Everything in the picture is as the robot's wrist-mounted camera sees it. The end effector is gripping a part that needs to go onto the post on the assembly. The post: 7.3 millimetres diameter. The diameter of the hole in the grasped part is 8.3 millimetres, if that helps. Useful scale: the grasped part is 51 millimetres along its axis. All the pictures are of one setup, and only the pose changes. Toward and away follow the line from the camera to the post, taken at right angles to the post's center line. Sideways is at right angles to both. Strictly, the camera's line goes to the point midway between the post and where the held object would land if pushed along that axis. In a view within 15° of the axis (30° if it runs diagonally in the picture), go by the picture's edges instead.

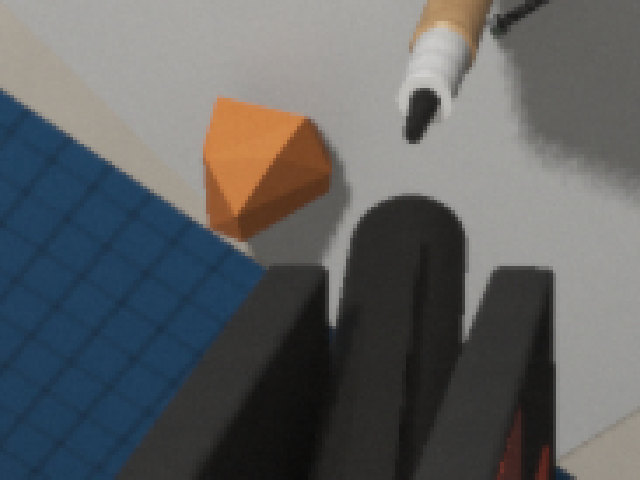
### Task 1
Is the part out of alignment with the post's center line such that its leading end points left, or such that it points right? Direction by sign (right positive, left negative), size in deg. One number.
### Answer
-7
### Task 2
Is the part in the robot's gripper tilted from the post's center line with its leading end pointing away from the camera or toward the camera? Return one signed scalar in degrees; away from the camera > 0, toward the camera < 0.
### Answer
+8

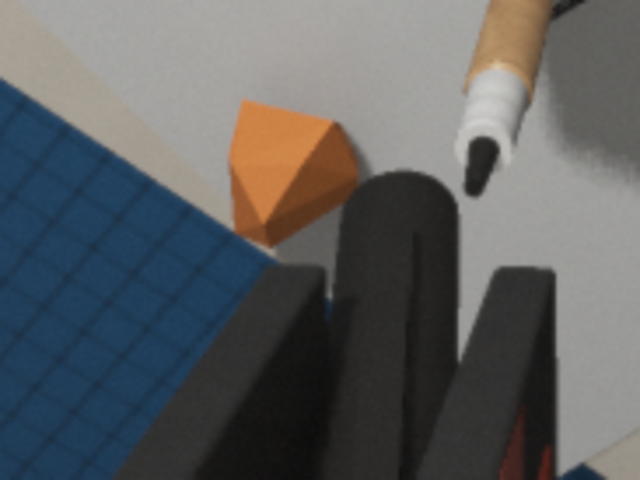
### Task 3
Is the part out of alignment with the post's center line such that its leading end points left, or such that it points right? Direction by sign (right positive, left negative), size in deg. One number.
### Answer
-10

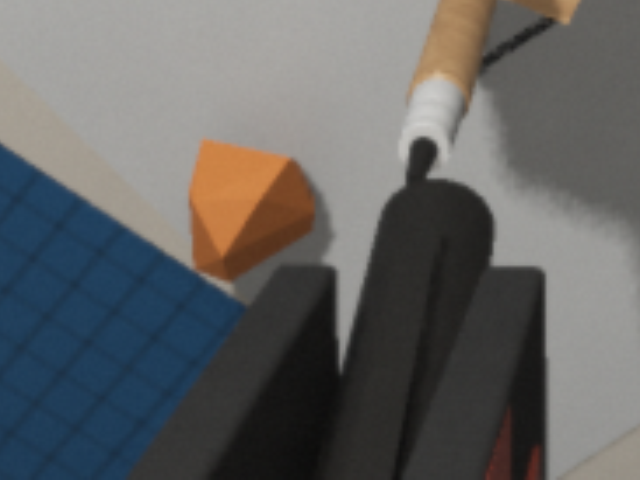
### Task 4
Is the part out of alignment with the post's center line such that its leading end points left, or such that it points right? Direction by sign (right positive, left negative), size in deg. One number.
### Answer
-3

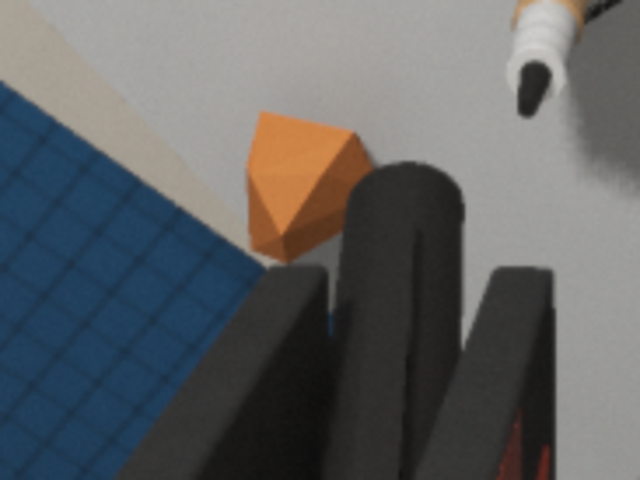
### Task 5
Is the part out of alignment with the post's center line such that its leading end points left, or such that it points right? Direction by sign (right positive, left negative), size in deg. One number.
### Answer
-11
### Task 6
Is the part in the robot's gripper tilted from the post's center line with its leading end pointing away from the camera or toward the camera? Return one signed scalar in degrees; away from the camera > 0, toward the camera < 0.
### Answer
-5

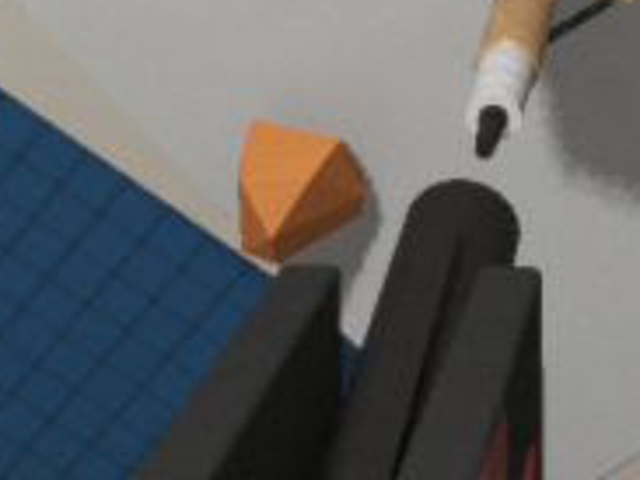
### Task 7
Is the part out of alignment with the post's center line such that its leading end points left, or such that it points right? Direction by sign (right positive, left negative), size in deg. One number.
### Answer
0
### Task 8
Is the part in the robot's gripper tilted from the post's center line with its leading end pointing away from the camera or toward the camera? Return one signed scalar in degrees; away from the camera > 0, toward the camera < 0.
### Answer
0

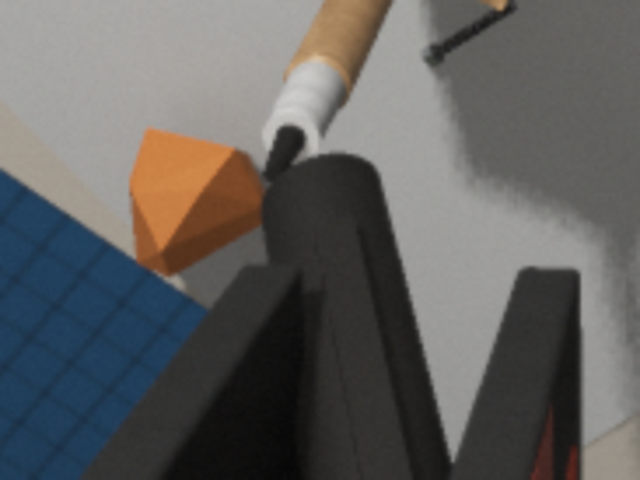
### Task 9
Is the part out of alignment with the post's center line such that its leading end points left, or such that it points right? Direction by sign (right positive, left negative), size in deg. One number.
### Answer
-27
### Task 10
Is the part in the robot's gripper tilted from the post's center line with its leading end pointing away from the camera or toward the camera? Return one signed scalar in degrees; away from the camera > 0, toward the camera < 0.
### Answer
-2
